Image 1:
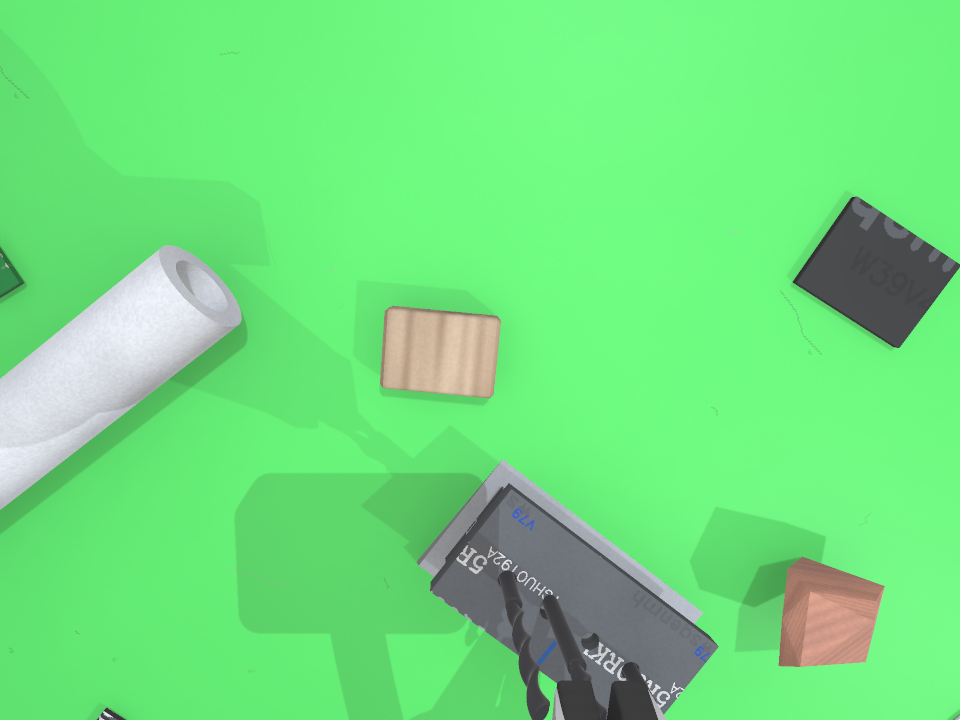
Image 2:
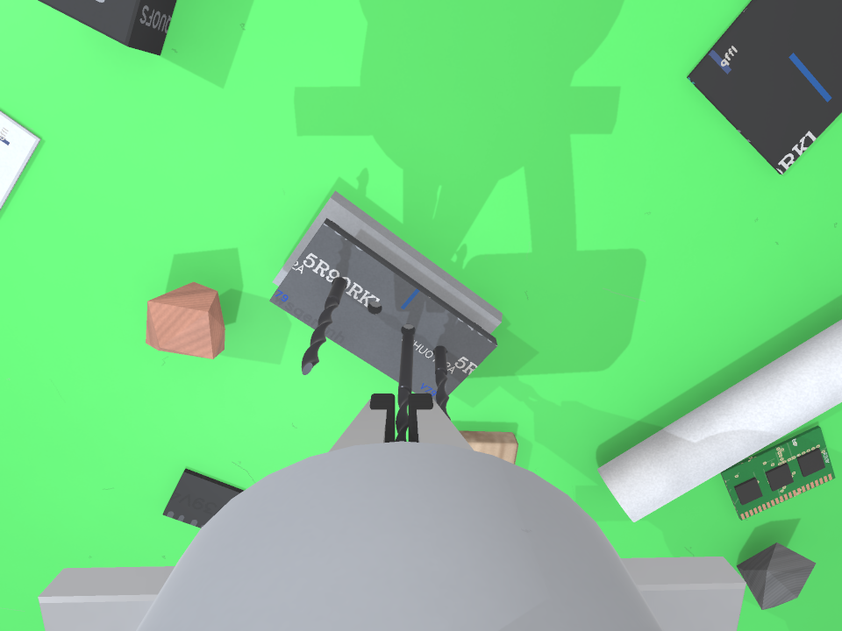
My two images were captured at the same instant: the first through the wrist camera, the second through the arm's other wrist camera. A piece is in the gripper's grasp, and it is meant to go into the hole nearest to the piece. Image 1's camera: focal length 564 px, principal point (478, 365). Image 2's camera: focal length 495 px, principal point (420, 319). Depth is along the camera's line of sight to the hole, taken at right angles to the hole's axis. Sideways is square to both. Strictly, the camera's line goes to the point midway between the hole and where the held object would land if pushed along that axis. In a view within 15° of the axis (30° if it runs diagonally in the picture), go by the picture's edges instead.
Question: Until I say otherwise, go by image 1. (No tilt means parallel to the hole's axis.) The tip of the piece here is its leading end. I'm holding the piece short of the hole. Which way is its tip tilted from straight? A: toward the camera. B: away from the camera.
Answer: B
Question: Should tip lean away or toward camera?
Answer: toward
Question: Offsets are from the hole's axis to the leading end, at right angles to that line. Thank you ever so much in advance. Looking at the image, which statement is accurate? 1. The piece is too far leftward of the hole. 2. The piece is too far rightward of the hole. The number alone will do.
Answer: 2
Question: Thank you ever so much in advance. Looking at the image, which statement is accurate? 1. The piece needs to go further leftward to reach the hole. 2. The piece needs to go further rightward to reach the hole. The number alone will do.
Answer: 1
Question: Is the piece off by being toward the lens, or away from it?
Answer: Toward the lens, 2 mm.
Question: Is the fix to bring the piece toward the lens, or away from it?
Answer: Away from the lens, 2 mm.
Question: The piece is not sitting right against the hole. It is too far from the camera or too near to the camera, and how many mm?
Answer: Too near to the camera, by 2 mm.
